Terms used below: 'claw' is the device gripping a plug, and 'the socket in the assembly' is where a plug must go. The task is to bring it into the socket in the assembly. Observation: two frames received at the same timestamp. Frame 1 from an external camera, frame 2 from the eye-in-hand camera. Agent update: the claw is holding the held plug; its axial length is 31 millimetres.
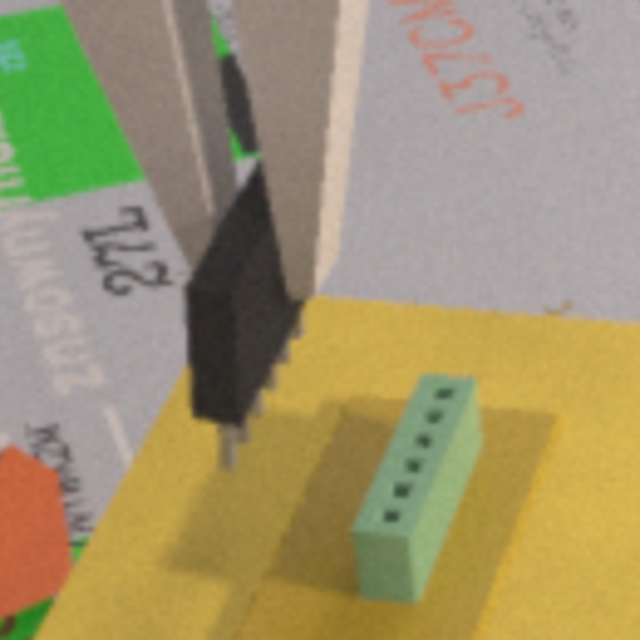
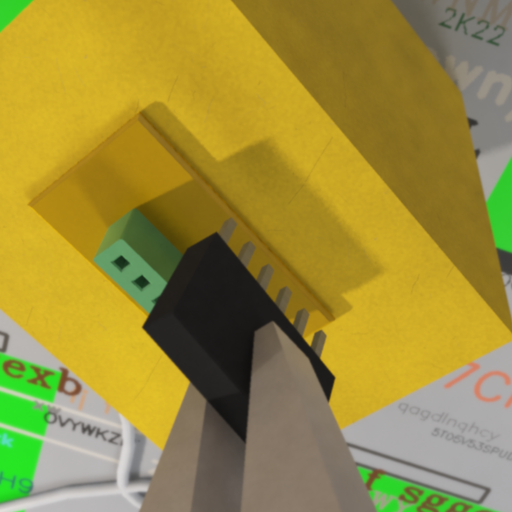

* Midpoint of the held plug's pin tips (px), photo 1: (263, 399)
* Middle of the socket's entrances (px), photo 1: (416, 451)
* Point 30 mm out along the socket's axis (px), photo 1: (396, 250)
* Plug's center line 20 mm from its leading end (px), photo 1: (257, 277)
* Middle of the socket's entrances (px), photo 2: (171, 311)
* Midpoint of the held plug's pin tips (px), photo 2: (277, 279)
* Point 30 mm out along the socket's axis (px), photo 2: (133, 430)
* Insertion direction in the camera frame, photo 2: [0.12, -0.55, 0.83]
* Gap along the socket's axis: 2.4 mm
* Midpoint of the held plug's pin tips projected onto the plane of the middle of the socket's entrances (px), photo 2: (278, 272)
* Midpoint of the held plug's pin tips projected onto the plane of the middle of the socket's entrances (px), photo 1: (265, 414)
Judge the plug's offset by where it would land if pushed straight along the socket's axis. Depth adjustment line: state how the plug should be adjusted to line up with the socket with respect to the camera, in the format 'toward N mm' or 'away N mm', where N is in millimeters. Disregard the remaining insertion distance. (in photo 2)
away 13.5 mm
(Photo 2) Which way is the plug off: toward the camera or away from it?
Toward the camera, 13.5 mm.
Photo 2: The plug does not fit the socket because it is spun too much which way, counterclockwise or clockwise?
clockwise
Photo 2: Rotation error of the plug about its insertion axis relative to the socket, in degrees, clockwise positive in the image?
+3
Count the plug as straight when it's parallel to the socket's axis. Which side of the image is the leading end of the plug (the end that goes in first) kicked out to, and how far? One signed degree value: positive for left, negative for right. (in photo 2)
-8°
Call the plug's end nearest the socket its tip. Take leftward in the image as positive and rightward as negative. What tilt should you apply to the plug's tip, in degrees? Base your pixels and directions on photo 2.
8°
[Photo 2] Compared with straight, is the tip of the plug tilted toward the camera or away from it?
The tip is tilted 2° toward the camera.
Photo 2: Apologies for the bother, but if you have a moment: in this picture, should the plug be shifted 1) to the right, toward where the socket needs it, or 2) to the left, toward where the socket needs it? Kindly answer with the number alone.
2
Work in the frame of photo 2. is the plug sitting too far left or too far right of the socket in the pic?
too far right
